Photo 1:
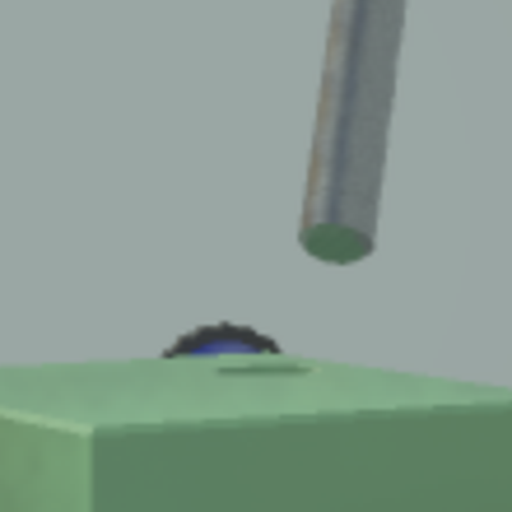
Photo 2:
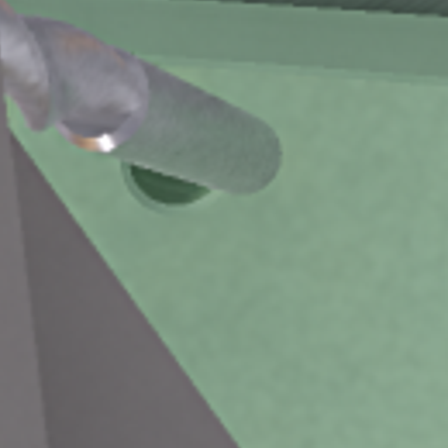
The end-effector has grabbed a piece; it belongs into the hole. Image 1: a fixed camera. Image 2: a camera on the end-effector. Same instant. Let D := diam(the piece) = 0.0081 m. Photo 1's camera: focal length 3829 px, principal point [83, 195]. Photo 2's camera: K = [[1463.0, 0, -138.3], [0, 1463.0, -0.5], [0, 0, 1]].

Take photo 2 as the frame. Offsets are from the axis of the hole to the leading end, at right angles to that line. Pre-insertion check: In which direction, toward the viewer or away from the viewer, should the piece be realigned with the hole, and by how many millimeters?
Away from the viewer, 3.6 mm
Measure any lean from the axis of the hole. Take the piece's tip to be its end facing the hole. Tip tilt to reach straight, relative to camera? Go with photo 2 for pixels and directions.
29° toward the camera.
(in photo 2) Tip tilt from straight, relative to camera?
29° away from the camera.
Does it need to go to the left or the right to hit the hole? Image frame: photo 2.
left
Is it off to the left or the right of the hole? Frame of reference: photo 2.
right
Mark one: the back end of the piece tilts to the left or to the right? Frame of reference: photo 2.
left
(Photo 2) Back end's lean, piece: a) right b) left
b
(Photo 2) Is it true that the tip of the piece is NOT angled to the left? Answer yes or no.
yes
